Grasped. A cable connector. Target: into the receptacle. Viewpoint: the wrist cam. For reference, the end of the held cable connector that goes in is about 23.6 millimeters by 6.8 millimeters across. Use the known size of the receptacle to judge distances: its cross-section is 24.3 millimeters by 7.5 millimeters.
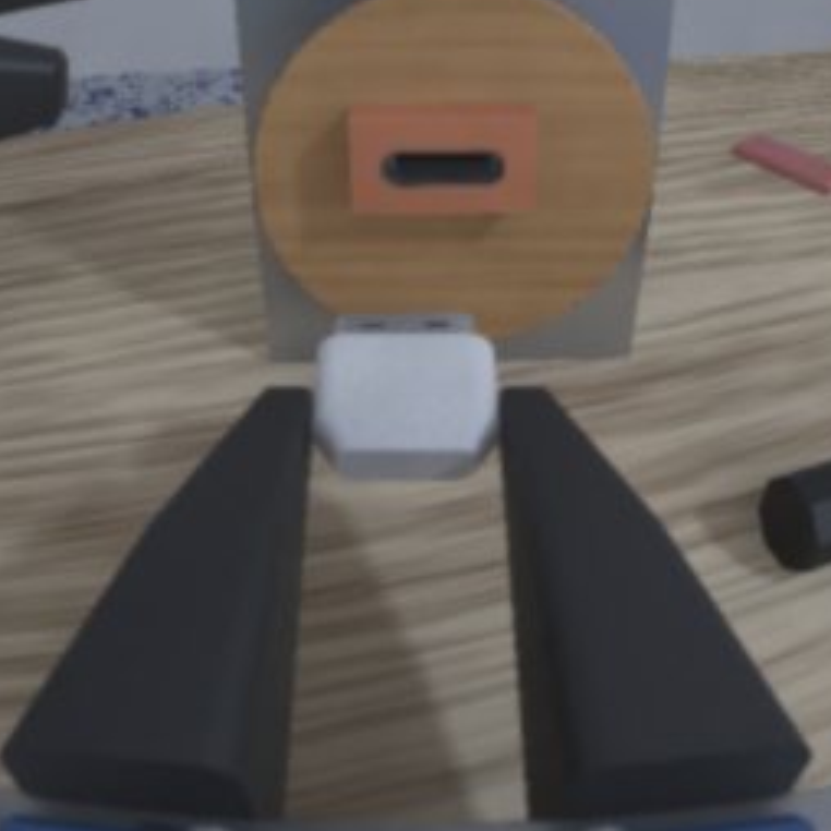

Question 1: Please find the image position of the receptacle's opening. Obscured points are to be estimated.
(443, 168)
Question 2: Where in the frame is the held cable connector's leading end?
(405, 327)
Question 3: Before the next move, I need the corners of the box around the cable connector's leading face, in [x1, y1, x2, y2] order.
[335, 312, 474, 341]
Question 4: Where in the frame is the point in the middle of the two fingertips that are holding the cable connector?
(405, 406)
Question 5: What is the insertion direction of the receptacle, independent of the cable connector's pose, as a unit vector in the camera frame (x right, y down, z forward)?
[0.00, -0.51, 0.86]
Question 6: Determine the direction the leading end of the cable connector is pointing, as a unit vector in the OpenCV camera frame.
[0.00, -0.63, 0.78]
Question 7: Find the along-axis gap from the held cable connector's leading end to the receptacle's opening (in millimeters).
40.2
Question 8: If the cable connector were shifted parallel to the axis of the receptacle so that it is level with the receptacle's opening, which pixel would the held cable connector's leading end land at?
(405, 212)
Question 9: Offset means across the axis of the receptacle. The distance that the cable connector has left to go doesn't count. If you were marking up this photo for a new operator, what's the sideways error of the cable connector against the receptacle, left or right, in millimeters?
Left, 8.1 mm
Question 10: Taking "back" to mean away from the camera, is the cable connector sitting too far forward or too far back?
too far back
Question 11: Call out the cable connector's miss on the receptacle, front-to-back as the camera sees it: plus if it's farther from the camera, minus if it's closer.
+9.6 mm
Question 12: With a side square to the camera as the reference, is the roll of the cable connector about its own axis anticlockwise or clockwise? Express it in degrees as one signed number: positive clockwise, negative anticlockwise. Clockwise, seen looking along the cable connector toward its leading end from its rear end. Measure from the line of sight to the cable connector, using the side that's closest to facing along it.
0
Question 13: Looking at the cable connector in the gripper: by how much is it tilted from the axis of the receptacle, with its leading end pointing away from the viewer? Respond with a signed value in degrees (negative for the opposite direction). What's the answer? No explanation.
-8
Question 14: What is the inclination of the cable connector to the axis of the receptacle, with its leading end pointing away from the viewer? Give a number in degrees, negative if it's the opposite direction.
-8
